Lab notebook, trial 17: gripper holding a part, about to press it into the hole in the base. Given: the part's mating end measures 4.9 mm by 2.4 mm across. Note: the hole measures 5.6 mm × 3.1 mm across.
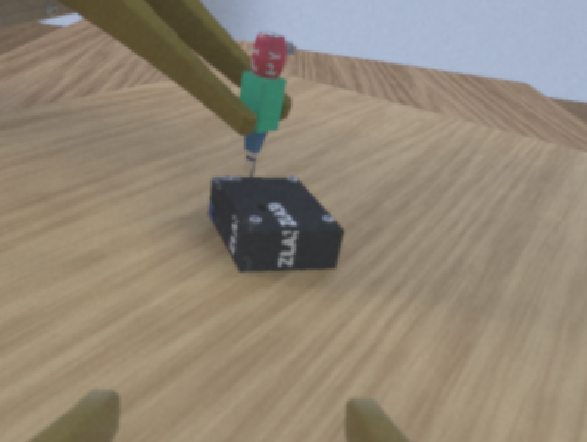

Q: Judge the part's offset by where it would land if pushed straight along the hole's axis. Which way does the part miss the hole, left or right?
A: left
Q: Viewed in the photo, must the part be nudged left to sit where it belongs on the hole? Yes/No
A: No
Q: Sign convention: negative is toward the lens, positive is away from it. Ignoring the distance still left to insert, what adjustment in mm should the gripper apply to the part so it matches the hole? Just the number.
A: -3.3
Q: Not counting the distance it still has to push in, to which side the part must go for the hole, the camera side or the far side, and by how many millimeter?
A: To the camera side, 3.3 mm.
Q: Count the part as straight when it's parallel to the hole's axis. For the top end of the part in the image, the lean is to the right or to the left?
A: right
